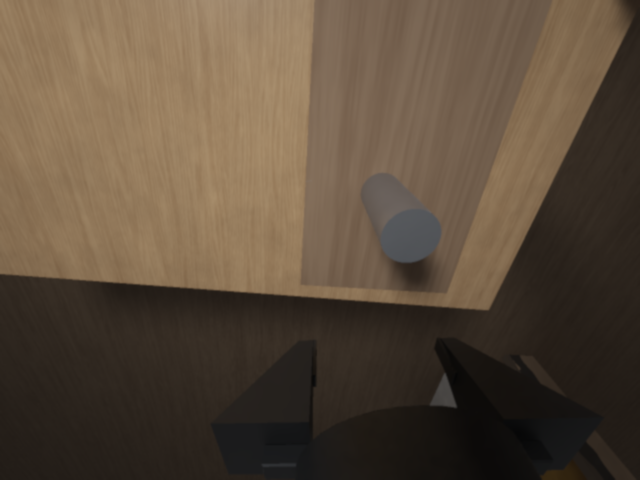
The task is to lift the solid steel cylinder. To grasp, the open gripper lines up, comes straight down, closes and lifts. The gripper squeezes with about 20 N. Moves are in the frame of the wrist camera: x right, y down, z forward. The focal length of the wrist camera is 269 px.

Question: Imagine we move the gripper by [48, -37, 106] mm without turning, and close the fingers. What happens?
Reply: It slips out as the fingers close.

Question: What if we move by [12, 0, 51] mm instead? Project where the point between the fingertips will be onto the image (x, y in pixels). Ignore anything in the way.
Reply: [377, 313]

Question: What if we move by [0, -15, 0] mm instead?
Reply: [375, 310]
